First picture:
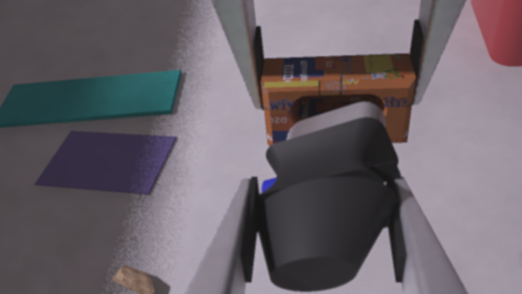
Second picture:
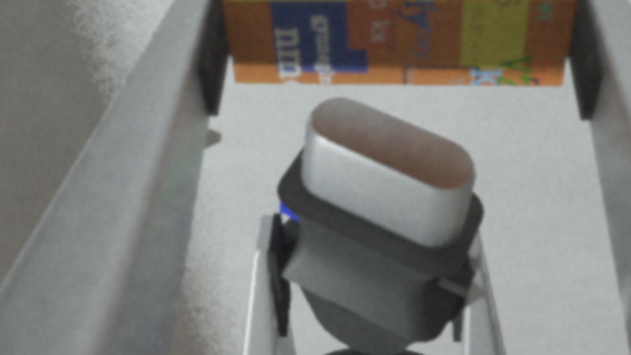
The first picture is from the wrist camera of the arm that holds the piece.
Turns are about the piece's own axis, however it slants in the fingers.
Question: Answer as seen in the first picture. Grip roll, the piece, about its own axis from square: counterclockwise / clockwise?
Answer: Counterclockwise
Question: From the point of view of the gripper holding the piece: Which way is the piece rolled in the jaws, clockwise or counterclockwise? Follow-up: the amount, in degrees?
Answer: 23 degrees counterclockwise
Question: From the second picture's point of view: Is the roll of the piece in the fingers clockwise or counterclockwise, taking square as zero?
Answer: Clockwise
